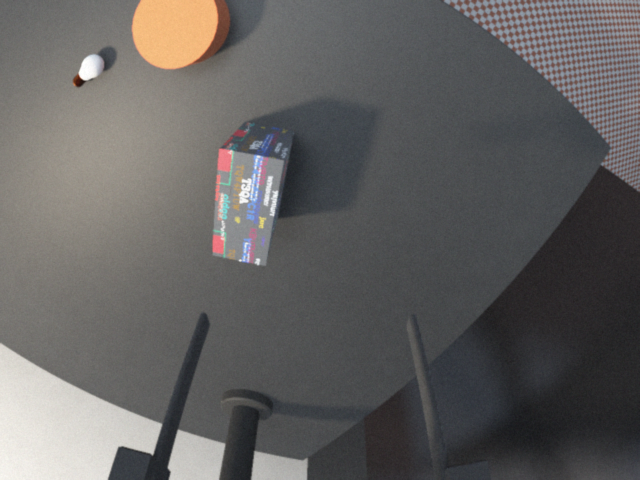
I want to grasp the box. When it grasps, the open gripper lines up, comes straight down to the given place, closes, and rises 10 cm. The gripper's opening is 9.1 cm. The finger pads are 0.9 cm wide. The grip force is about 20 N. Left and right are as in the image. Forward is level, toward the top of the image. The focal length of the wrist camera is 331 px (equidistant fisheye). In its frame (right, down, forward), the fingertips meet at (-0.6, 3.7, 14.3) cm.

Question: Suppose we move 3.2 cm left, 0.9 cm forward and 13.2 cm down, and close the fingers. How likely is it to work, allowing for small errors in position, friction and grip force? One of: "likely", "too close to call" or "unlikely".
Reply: too close to call
